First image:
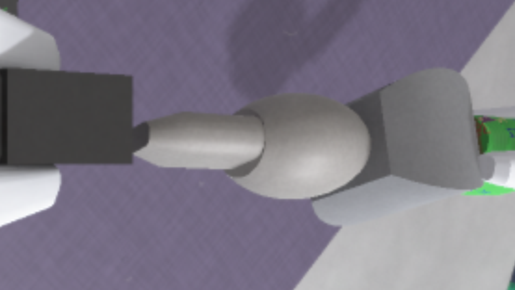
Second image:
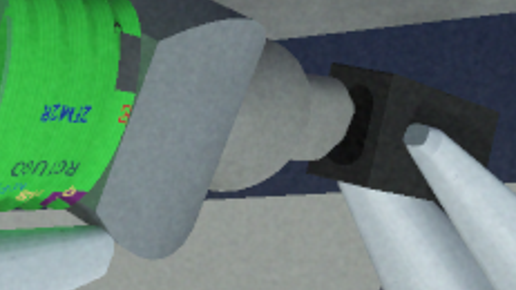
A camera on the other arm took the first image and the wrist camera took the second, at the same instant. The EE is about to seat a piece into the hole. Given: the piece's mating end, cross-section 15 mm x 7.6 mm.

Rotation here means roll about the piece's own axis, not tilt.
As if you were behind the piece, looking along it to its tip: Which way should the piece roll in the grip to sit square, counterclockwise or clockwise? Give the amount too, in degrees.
24 deg counterclockwise
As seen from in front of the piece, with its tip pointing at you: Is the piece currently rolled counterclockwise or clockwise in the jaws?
counterclockwise
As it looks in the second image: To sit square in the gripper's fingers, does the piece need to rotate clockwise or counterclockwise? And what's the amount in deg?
24 deg counterclockwise
